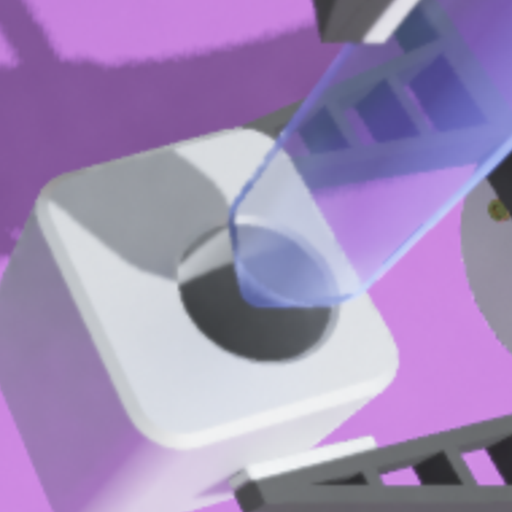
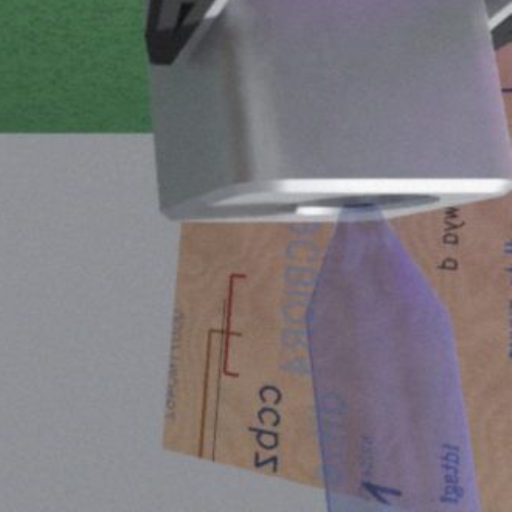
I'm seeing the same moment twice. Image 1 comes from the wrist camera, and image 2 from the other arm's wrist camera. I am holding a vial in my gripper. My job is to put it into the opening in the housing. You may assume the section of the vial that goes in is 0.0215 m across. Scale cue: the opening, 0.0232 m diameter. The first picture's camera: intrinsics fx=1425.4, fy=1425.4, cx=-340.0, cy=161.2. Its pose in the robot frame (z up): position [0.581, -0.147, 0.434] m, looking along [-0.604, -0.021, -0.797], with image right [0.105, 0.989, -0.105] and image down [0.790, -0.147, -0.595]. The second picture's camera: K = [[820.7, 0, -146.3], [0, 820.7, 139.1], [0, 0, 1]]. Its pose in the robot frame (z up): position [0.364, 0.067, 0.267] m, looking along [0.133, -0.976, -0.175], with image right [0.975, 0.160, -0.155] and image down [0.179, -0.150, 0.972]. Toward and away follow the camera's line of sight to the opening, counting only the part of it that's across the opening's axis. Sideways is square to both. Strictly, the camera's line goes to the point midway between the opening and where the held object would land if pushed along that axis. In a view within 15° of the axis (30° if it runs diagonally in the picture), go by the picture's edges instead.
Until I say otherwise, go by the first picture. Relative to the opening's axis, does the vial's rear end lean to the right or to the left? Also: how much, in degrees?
0°
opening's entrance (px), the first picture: [256, 288]
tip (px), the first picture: [258, 291]
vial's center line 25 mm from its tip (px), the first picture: [321, 217]
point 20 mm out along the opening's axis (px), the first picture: [304, 230]
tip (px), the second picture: [358, 205]
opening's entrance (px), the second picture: [355, 204]
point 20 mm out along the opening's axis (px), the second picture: [370, 318]
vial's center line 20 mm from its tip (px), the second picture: [374, 319]
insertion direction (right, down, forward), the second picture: [0.00, -0.98, 0.22]
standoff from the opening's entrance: 0.2 mm
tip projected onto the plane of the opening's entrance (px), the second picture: [358, 204]
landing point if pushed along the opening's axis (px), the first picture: [257, 291]
